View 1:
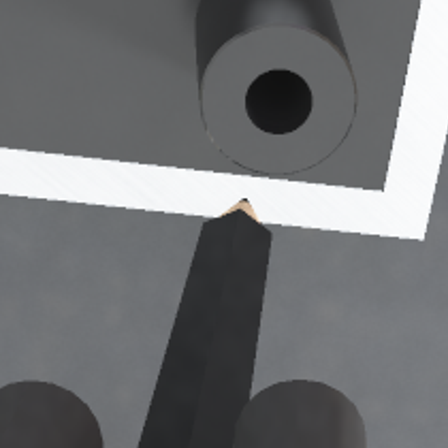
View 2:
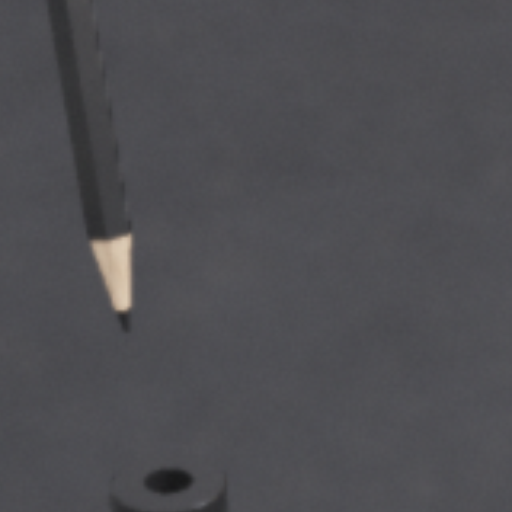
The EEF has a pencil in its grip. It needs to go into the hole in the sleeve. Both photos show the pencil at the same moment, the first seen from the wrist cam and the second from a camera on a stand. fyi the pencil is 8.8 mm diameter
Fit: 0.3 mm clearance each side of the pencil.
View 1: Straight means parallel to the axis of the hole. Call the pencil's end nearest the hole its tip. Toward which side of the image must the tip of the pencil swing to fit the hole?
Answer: Left

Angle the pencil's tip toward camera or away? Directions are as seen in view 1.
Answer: toward

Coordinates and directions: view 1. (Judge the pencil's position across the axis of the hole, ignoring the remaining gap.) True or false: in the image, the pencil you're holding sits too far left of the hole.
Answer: True

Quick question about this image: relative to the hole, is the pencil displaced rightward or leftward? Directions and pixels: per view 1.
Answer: It's displaced leftward.
